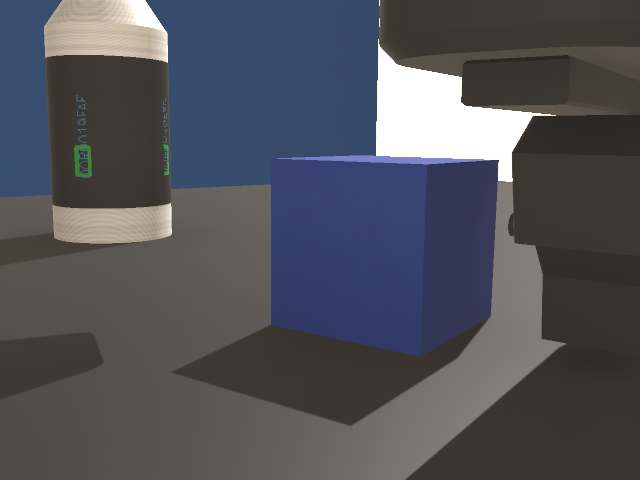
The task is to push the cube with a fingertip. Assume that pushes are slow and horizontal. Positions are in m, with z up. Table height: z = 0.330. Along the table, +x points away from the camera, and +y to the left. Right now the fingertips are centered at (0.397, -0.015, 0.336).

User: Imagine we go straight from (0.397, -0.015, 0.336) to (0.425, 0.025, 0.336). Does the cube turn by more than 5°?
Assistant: No.
